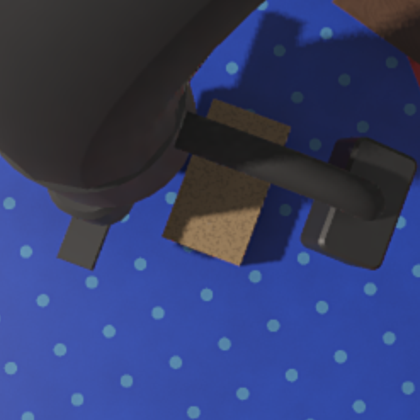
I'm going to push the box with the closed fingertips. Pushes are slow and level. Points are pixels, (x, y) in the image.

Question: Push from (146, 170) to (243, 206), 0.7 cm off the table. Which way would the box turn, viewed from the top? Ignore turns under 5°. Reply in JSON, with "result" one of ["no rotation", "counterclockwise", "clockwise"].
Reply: {"result": "counterclockwise"}
